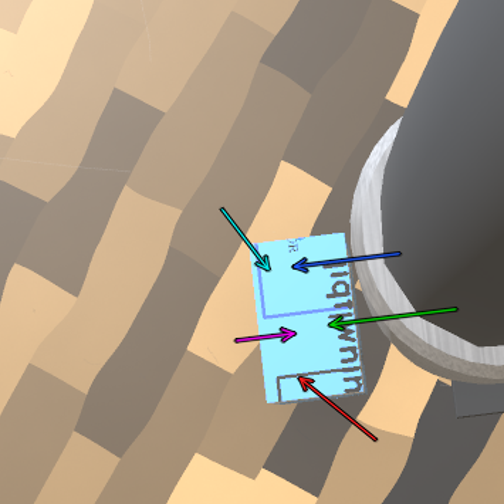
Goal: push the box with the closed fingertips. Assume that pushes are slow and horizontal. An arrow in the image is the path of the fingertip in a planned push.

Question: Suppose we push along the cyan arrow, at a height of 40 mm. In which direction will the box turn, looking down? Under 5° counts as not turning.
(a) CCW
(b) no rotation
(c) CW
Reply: b
